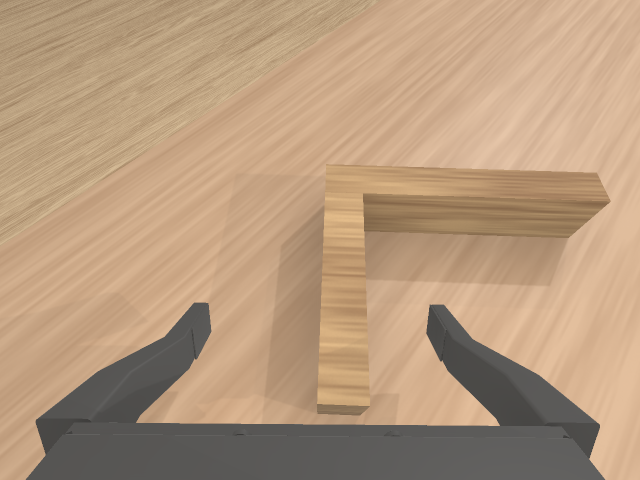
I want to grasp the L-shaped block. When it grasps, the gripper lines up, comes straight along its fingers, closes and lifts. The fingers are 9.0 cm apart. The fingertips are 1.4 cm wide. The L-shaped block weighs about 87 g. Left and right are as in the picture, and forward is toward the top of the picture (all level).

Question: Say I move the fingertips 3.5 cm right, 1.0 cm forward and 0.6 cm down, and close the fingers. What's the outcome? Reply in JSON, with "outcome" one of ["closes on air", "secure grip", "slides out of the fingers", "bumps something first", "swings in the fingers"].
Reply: {"outcome": "secure grip"}

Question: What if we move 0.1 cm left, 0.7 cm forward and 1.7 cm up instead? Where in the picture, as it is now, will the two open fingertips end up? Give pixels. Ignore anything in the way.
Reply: (199, 286) and (434, 288)
